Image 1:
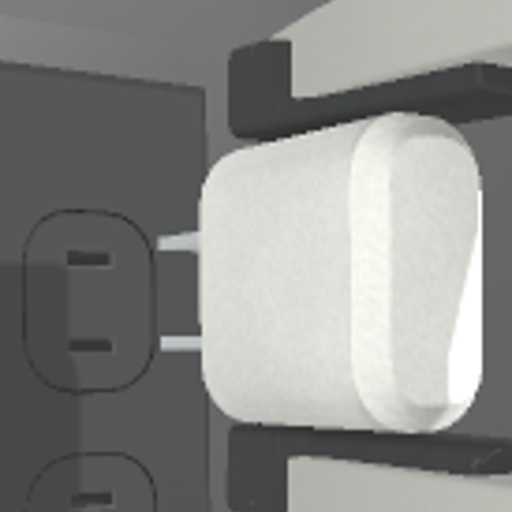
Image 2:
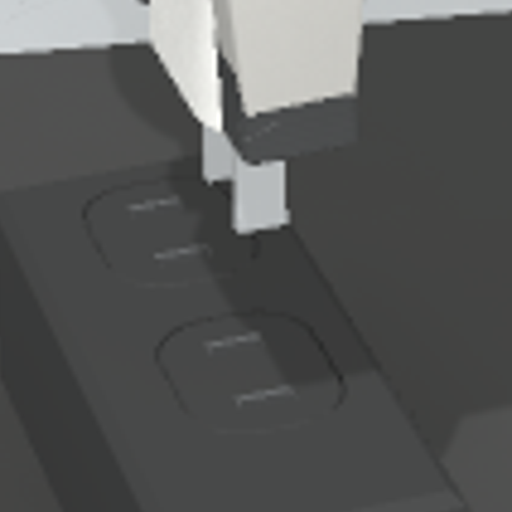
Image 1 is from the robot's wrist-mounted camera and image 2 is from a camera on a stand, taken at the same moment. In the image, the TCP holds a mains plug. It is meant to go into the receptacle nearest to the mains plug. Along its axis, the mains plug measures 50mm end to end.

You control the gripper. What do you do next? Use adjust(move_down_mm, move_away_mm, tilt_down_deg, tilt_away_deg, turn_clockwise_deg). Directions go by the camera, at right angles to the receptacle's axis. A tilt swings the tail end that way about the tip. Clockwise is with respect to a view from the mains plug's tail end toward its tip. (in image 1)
adjust(0.0, 0.0, 0, 0, 0)

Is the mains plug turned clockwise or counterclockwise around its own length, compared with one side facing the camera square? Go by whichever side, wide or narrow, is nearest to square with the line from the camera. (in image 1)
Clockwise
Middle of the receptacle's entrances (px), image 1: (91, 302)
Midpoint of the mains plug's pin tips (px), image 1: (179, 294)
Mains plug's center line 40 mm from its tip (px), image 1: (373, 277)
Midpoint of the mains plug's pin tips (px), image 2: (244, 201)
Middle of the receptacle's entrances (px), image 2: (250, 371)
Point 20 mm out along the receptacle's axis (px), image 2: (245, 238)
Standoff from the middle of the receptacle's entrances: 25.4 mm
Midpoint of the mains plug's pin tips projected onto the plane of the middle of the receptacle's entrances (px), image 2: (250, 370)
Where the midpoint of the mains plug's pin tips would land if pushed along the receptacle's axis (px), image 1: (90, 302)
